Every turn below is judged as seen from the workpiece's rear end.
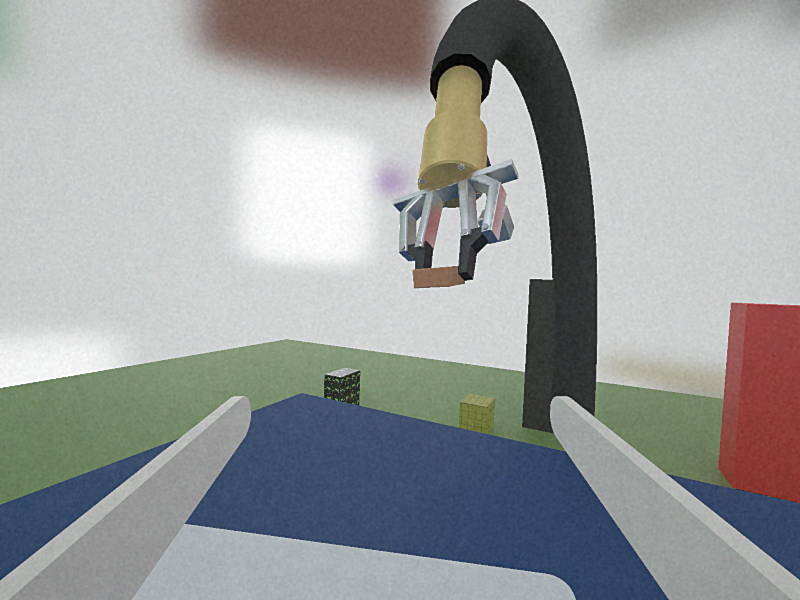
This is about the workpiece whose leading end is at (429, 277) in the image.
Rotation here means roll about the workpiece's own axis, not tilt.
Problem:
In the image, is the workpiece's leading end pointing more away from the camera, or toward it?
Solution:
Toward

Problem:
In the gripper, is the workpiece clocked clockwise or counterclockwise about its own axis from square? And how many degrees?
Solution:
6° counterclockwise
